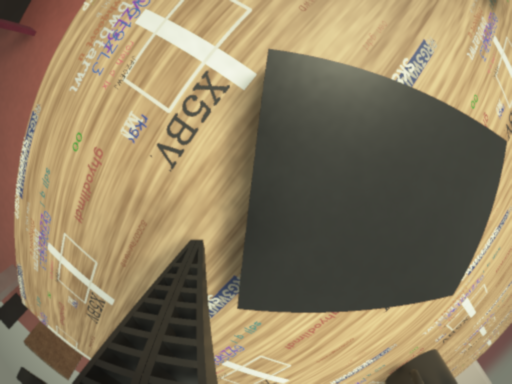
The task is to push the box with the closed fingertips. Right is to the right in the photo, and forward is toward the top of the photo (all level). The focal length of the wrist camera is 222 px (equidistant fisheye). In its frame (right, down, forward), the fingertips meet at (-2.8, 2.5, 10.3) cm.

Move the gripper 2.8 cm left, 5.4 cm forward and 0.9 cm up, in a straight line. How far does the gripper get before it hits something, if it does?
All the way

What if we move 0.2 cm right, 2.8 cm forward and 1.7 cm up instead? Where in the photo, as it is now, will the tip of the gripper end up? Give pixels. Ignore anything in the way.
(185, 201)

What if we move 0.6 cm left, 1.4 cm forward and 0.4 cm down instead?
(184, 213)
